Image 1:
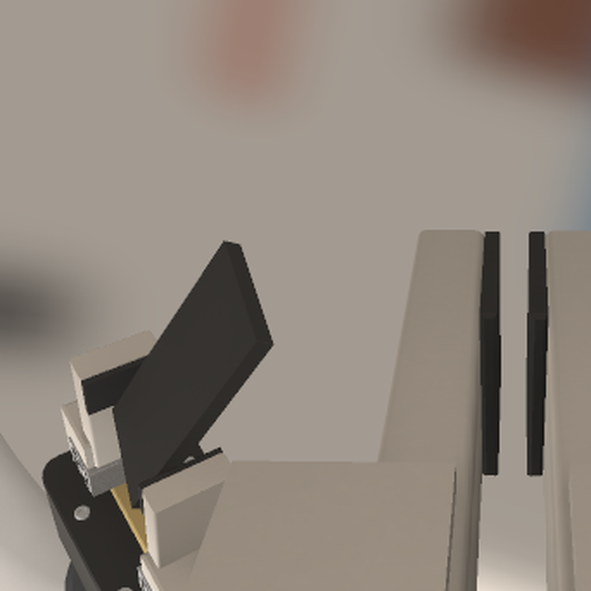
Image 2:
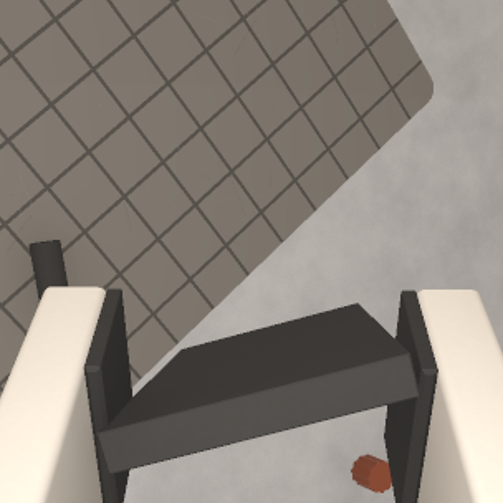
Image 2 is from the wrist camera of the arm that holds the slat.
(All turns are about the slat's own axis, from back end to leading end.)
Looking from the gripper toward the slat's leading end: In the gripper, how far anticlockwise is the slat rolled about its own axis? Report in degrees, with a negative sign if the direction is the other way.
15

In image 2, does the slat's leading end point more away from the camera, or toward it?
Away
